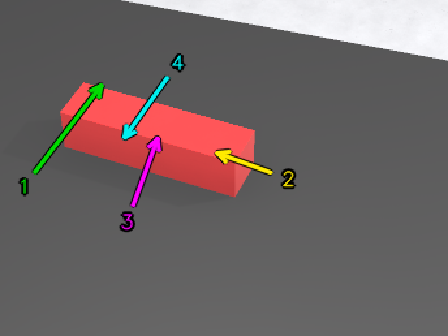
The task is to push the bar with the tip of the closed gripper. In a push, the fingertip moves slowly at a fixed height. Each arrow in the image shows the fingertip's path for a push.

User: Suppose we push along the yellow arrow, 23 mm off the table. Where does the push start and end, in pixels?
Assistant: From [270, 172] to [217, 153]

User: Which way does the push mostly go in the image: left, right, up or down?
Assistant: left

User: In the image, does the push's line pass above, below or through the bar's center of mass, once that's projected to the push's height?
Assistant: Through it

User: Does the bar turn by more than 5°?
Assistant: No
